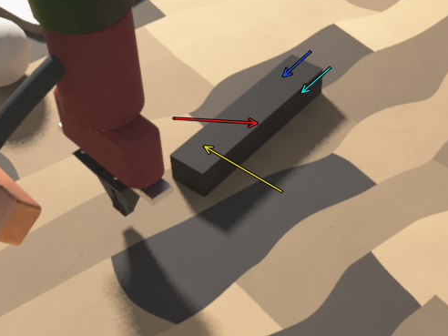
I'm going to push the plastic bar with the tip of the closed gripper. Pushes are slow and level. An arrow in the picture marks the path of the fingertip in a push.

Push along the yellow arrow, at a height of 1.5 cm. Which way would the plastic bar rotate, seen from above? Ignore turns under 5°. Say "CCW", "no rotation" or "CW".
CW
